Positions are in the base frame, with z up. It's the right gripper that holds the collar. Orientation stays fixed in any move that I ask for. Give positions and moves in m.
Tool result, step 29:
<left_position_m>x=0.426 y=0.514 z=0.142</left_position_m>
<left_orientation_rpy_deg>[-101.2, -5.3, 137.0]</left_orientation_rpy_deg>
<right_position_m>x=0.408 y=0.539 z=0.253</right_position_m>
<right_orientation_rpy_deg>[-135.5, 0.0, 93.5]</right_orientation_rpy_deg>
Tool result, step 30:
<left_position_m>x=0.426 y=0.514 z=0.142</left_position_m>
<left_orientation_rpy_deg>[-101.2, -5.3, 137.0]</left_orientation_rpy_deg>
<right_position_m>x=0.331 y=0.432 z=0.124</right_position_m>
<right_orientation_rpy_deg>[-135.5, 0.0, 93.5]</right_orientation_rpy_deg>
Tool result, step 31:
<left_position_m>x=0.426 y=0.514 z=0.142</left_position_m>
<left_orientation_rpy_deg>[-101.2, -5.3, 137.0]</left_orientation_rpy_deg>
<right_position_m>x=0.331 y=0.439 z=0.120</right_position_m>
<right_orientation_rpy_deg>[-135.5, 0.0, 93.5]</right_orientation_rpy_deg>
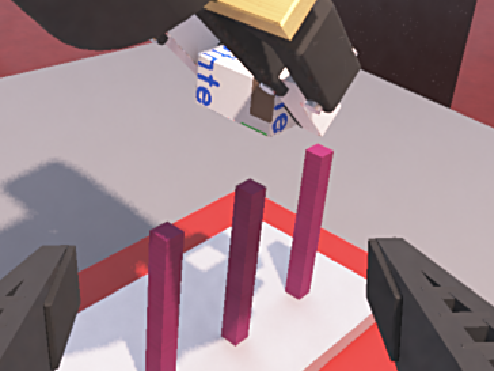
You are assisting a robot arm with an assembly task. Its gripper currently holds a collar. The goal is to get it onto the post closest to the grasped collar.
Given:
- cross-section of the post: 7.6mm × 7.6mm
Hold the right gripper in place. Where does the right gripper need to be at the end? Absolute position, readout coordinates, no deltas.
x=0.331 y=0.439 z=0.120

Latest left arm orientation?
[-101.2, -5.3, 137.0]

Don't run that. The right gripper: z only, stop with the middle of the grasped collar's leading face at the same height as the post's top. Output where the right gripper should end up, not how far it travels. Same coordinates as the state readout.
x=0.331 y=0.439 z=0.090
